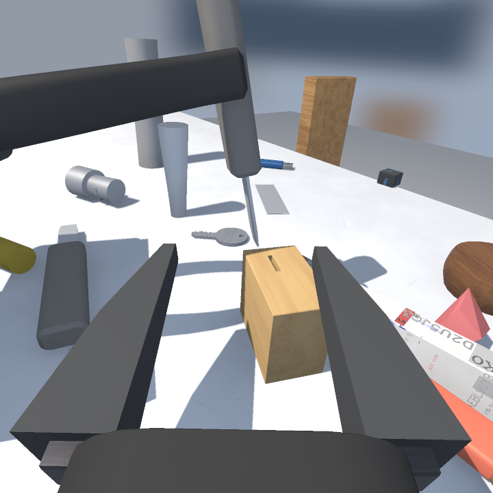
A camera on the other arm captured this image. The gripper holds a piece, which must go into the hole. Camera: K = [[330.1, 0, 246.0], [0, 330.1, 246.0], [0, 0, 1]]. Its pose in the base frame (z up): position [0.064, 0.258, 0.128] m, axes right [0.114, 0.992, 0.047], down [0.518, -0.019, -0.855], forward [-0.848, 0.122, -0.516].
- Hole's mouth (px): (274, 263)
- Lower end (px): (255, 242)
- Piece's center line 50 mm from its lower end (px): (240, 144)
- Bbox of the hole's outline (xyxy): [267, 255, 281, 271]
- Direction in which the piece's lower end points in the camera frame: [0.16, 0.87, 0.46]
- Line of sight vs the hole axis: 56.5°
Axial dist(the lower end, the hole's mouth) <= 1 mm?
Yes
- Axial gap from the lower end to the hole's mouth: 0.7 mm
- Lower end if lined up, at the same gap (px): (274, 261)
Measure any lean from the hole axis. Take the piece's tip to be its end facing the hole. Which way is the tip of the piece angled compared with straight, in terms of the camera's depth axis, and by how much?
Toward the camera, 2.3°
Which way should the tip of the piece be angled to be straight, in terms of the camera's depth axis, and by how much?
Away from the camera, 2.3°
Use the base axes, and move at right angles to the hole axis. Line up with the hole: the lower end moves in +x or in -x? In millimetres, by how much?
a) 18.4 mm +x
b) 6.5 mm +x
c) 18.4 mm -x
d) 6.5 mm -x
a
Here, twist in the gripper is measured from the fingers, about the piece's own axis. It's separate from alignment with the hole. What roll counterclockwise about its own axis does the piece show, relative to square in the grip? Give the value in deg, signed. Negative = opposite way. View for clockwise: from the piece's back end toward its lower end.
0.0
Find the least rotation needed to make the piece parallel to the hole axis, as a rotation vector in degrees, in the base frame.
[-11, 5, 0]
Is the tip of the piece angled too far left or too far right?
Too far right
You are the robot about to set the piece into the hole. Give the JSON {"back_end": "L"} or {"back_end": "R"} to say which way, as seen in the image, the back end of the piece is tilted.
{"back_end": "L"}
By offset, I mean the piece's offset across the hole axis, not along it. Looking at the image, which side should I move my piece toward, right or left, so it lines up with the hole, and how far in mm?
Right, 9.9 mm
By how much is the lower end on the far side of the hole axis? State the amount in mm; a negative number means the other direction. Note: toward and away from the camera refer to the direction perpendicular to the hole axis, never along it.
16.7
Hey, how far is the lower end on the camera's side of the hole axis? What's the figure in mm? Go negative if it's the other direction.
-16.7
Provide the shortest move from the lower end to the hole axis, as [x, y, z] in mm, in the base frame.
[18.4, 6.3, 0.0]
